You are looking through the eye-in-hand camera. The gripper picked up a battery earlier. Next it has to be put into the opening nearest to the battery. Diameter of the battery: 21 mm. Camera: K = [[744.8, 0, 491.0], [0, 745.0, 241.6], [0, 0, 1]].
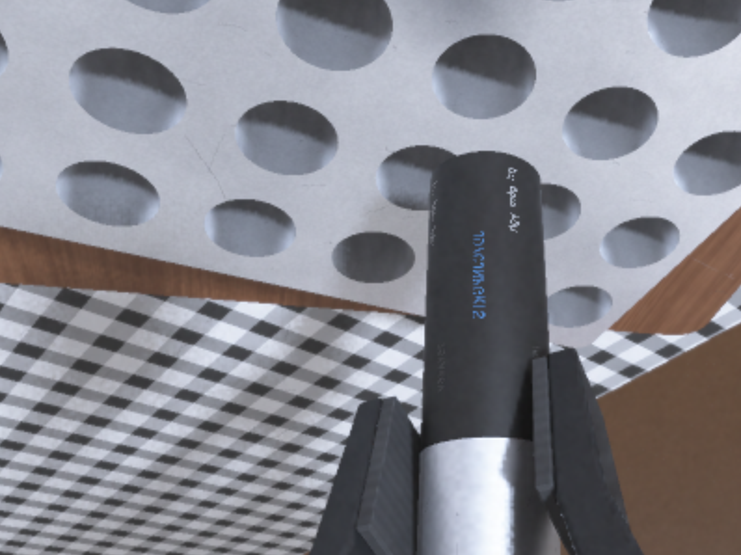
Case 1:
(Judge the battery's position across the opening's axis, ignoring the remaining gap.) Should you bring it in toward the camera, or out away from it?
In toward the camera
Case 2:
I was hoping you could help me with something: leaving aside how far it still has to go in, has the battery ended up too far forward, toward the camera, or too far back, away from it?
back
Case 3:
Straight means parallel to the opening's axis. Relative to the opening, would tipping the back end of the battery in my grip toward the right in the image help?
Yes
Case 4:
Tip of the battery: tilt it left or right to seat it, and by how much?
Left by 5°
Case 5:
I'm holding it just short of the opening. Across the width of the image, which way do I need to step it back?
To the right.
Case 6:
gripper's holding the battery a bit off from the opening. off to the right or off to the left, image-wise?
to the left
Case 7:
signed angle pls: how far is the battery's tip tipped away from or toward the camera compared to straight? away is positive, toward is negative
-10°
